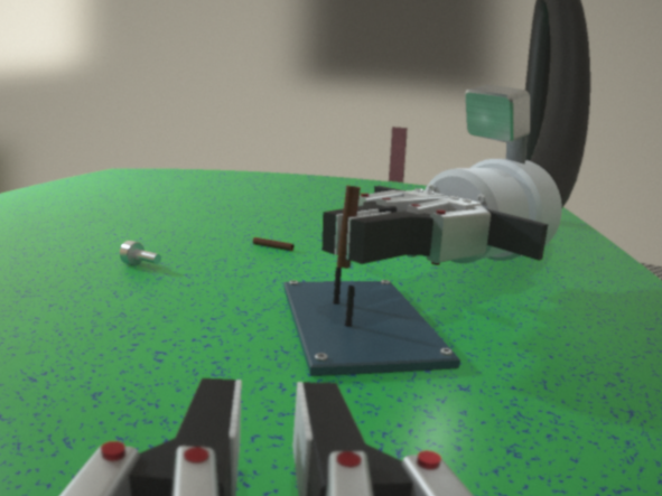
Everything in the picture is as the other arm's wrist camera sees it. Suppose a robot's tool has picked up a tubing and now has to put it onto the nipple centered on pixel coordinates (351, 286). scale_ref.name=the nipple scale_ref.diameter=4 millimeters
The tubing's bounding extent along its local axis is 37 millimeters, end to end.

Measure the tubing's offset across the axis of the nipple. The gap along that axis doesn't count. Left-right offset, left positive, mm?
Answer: 4.5 mm
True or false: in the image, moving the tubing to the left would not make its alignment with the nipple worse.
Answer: False
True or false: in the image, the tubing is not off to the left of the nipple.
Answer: False
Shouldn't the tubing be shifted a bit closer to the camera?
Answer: No
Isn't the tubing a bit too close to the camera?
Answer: Yes
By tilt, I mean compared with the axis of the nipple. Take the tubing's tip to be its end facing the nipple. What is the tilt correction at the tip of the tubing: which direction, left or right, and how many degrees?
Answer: Right, 3°
